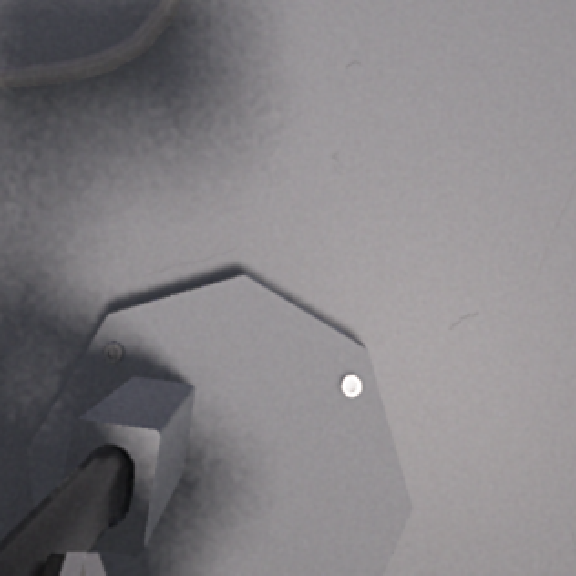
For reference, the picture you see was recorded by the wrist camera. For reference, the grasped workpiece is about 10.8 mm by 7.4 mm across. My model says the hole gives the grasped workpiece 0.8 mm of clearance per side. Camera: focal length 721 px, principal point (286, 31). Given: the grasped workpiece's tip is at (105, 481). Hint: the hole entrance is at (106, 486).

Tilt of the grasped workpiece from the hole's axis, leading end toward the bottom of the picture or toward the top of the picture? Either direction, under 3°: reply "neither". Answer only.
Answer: neither

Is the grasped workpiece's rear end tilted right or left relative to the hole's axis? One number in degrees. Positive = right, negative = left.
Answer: 0

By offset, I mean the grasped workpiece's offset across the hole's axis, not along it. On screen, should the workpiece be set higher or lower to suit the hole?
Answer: lower

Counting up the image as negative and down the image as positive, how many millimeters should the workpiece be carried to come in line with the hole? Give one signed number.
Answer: +1 mm

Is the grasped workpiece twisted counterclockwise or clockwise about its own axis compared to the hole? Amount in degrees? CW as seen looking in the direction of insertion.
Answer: Counterclockwise, 6°

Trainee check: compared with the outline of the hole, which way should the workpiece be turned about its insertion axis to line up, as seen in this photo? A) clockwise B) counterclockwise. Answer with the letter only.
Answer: A

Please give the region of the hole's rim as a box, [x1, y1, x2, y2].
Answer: [78, 445, 134, 527]

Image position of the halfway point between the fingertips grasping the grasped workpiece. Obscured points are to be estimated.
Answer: (20, 565)

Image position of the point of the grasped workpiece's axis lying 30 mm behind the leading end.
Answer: (46, 550)

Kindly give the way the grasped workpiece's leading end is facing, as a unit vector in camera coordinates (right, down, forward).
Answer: [0.01, 0.30, 0.95]

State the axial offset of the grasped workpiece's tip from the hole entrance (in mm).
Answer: 1 mm

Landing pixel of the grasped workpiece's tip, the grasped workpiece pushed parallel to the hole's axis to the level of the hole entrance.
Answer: (106, 479)
